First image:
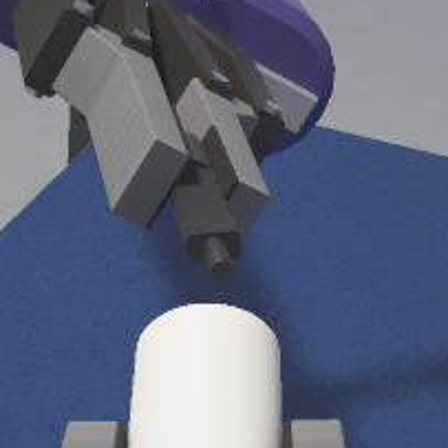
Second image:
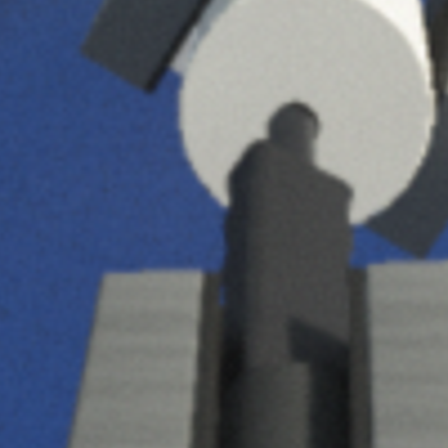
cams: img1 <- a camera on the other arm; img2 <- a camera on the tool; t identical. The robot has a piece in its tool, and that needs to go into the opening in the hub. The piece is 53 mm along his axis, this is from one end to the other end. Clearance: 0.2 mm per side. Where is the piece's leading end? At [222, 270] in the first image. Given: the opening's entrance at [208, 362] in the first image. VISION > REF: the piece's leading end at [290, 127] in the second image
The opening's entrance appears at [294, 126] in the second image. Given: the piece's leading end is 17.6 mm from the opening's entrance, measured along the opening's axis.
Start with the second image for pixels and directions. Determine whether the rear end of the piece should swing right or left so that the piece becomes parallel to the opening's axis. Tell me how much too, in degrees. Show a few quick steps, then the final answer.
Tip at [290, 127]
30 mm back along its center line: [286, 347]
If it were straight, that would be at [281, 219]
The difference has a component of 4.9 px right
At about 13.88 px/mm, that's 4.9 / 13.88 = 0.4 mm
Its rear end leans asin(0.4 / 30) = 1° that way, so its tip points left
Answer: left, 1°
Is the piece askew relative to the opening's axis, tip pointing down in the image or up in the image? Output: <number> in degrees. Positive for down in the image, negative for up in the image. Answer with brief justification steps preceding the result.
Tip at [290, 127]
30 mm back along its center line: [286, 347]
If it were straight, that would be at [281, 219]
The difference has a component of 134.5 px down in the image
At about 13.93 px/mm, that's 134.5 / 13.93 = 9.7 mm
Its rear end leans asin(9.7 / 30) = 19° that way, so its tip points up in the image
Answer: -19
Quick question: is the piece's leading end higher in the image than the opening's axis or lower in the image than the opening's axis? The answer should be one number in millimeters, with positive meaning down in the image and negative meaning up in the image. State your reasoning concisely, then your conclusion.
Tip at [290, 127], opening at [294, 126]
Gap along the axis ≈ 17.6 mm
Pushed straight in, it lands at [295, 84]
Its miss has a component of 42.0 px up in the image
Scale that way ≈ 11.15 px/mm
Offset = 42.0 / 11.15 = 3.8 mm
Answer: -3.8
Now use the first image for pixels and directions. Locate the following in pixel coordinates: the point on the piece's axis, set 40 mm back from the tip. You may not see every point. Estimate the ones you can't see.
[189, 177]
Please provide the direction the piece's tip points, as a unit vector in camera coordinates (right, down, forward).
[0.22, 0.32, -0.92]
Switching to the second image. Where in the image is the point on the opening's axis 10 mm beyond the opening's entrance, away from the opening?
[292, 152]
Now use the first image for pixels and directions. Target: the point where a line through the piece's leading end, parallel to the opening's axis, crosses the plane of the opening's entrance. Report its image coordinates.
[220, 347]
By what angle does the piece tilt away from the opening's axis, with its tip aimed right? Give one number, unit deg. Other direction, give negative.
10
